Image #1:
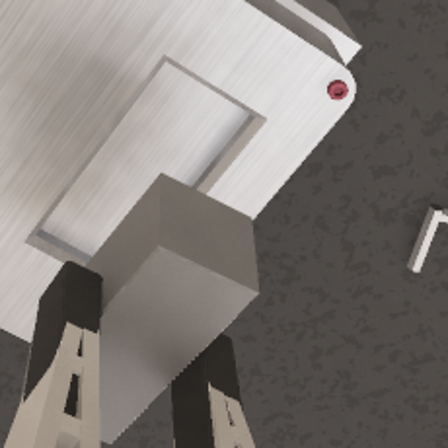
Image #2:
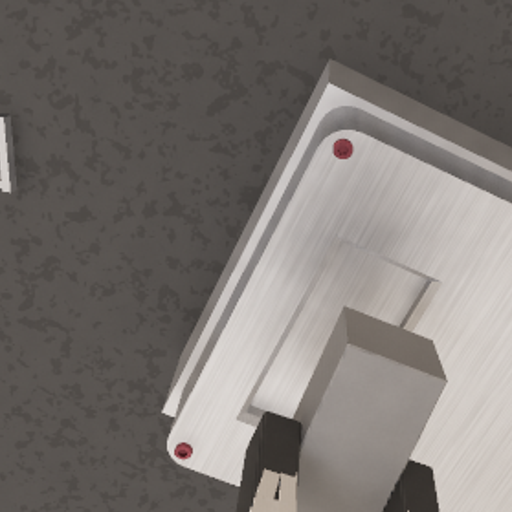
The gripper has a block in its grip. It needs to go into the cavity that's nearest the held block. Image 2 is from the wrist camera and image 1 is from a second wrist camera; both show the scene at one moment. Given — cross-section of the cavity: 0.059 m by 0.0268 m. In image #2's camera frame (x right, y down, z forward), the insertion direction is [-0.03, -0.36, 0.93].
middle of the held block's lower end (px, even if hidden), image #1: [137, 274]
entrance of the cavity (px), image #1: [142, 182]
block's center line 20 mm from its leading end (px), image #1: [132, 354]
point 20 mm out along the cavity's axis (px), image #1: [143, 230]
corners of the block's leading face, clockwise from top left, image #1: [161, 173], [248, 216], [116, 360], [37, 326]
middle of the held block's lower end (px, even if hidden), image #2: [340, 424]
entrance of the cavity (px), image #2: [335, 353]
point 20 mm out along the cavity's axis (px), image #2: [335, 400]
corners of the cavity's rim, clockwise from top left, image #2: [340, 244], [432, 285], [332, 450], [244, 416]
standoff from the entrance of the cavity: 32.1 mm
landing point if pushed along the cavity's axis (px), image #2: [339, 345]
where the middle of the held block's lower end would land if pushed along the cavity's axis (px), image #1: [137, 190]
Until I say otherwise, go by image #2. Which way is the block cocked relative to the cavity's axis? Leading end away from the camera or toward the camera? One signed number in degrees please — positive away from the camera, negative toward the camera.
9
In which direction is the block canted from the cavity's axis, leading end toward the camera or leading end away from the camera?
away
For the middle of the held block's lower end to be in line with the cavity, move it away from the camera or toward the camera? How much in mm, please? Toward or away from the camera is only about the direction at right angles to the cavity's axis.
away, 2.6 mm
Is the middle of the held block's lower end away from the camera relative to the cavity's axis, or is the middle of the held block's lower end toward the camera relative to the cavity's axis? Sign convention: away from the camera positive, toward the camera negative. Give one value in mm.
-2.6
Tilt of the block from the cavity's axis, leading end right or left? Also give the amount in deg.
left, 2°
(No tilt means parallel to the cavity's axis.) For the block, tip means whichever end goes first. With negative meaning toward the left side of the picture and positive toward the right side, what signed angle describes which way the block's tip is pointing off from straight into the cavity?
-2°
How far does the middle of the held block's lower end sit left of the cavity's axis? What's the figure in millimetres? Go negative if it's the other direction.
-1.1
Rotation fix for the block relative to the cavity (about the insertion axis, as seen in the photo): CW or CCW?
CW
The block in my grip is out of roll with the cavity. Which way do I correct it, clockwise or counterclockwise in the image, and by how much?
Clockwise, by 3°.
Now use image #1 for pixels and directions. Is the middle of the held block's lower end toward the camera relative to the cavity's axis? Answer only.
no
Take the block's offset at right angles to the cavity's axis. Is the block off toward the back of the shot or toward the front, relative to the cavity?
Toward the back
